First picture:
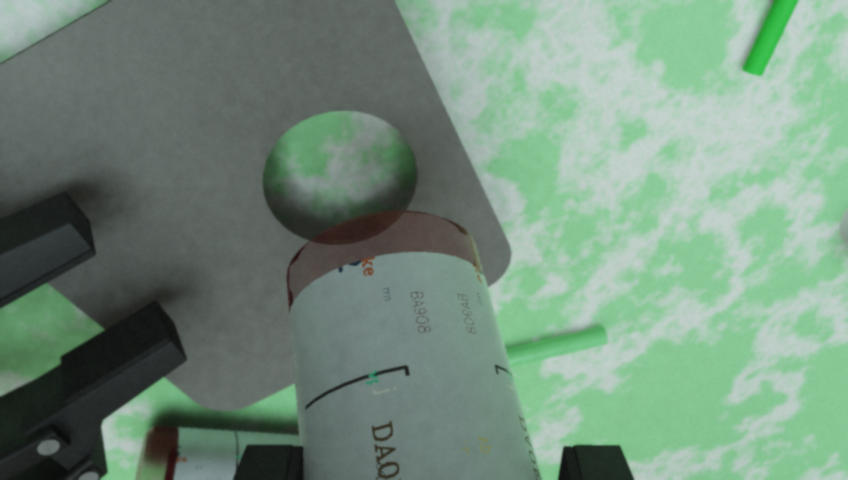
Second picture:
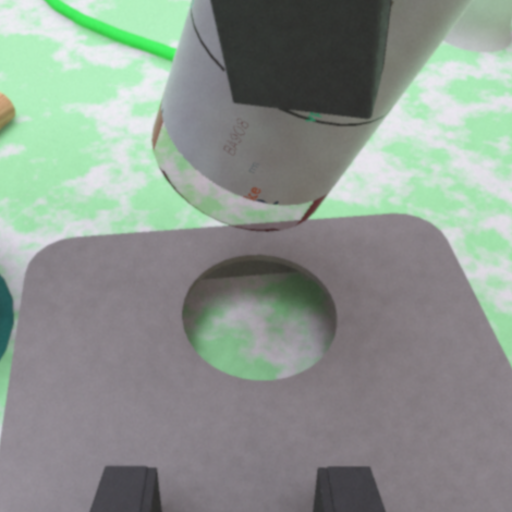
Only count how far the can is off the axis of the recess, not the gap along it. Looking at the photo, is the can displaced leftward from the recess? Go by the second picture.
Yes

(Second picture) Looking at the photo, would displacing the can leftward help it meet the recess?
No

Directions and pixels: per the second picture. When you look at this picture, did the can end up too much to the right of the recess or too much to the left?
left

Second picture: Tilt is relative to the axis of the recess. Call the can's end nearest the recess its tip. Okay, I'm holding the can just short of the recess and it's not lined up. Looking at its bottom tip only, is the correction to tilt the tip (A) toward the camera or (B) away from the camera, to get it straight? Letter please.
A

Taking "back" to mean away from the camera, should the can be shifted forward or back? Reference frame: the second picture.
forward

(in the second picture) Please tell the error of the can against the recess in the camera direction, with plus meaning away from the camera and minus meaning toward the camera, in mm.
+5.2 mm

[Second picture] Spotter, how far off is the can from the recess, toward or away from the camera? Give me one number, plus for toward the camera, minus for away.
-5.2 mm

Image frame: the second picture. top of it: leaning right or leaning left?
right

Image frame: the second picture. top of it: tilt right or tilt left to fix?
left

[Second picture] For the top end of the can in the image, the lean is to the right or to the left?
right
